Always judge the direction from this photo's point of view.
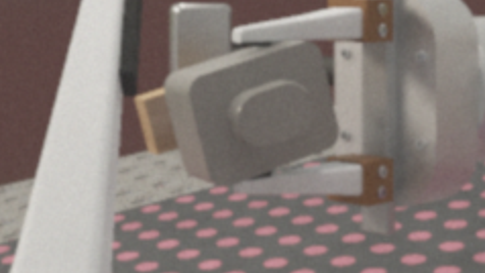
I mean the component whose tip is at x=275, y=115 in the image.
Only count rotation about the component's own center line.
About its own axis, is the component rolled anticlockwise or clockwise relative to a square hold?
anticlockwise
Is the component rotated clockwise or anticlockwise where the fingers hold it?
anticlockwise
